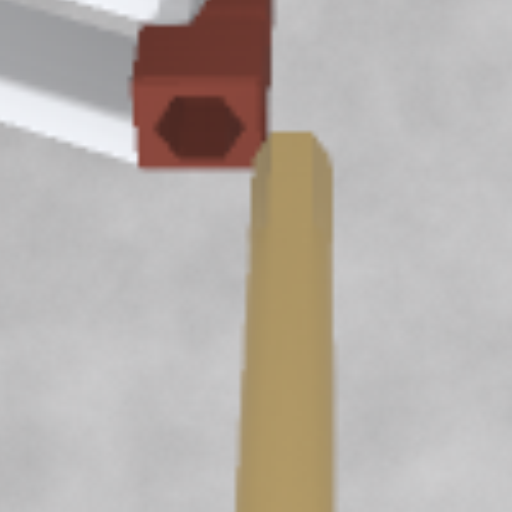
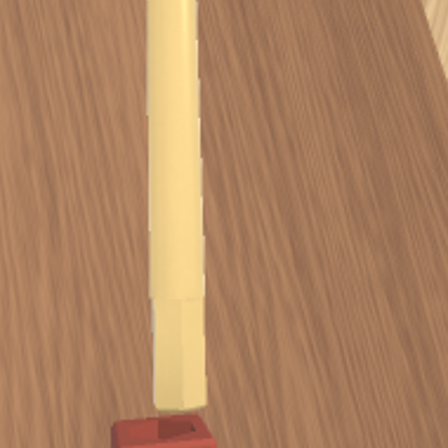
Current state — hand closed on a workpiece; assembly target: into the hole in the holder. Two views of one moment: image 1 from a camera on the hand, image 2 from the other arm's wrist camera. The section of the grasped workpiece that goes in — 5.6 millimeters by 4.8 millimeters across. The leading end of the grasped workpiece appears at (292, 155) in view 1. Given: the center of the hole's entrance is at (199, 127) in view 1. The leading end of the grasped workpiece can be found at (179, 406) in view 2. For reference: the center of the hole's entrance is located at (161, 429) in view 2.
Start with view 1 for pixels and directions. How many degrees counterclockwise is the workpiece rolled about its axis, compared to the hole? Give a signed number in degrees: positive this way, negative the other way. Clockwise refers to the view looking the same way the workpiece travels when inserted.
0
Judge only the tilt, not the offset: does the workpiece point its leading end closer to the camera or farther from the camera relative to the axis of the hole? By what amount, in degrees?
1 degree closer
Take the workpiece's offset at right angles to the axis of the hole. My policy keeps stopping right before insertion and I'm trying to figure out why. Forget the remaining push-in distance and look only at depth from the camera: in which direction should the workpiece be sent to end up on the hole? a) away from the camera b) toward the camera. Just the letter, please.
b
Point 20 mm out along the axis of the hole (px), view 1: (178, 332)
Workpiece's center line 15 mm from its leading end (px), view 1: (289, 305)
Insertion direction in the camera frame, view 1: [-0.02, -0.54, 0.84]
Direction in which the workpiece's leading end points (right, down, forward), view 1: [-0.02, -0.54, 0.84]
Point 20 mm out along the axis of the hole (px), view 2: (156, 194)
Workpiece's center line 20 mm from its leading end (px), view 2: (175, 194)
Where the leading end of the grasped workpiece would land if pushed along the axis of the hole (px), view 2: (179, 408)
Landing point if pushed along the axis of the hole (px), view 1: (292, 153)
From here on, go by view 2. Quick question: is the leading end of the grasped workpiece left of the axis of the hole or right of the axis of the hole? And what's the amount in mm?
1.7 mm right
